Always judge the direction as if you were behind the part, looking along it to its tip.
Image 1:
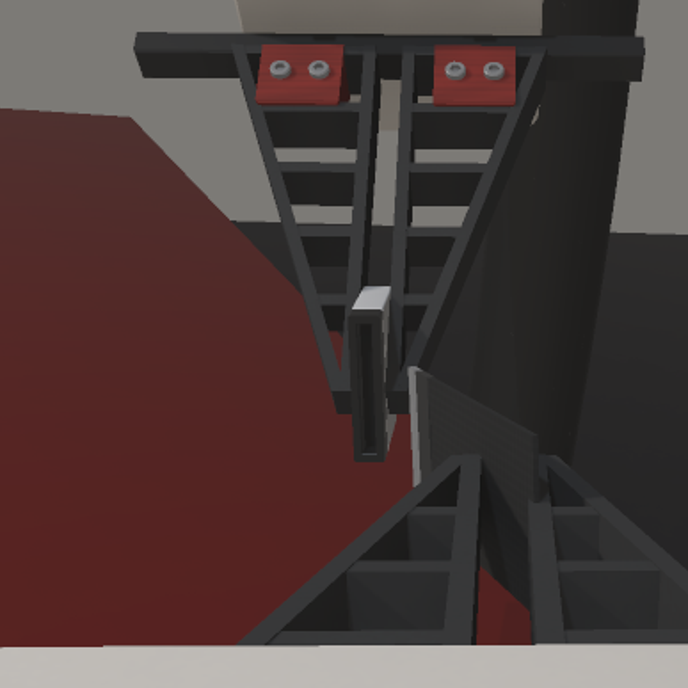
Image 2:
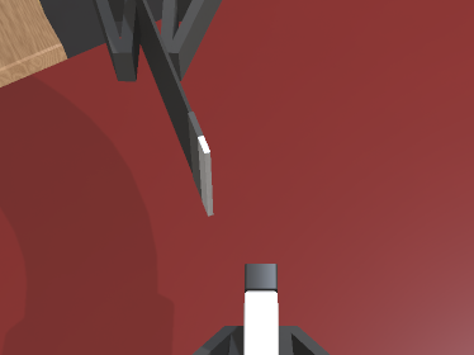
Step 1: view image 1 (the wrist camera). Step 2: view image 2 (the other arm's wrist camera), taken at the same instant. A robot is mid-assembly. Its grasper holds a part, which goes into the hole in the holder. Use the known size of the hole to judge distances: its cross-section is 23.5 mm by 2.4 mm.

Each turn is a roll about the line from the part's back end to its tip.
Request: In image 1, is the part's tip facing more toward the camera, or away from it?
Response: Away

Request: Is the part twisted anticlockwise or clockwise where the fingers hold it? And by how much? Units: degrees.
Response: Anticlockwise, 2°

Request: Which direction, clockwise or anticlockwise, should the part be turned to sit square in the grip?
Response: Clockwise
